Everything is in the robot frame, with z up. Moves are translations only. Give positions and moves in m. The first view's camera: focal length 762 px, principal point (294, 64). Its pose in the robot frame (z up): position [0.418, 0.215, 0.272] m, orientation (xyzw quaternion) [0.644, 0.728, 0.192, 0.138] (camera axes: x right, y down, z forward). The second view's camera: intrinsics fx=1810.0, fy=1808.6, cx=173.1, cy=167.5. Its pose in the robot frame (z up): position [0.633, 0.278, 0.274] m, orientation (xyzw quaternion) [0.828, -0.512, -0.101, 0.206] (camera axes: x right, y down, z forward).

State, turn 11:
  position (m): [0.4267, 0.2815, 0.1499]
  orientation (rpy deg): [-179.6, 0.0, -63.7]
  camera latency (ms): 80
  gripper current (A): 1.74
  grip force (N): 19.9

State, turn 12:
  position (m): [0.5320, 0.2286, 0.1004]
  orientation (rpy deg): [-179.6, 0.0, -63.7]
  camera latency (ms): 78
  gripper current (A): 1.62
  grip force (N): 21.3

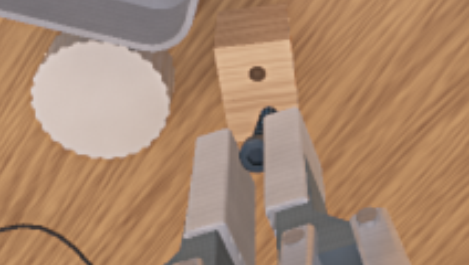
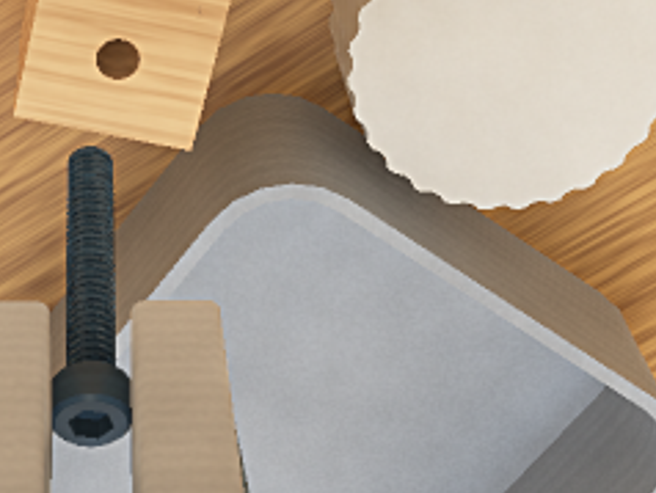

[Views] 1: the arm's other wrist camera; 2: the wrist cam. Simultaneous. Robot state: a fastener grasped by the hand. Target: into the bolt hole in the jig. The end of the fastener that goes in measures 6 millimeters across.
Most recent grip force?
21.3 N
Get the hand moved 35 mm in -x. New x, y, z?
[0.4970, 0.2286, 0.1004]
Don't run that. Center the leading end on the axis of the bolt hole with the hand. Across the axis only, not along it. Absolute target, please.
[0.5345, 0.2253, 0.1004]
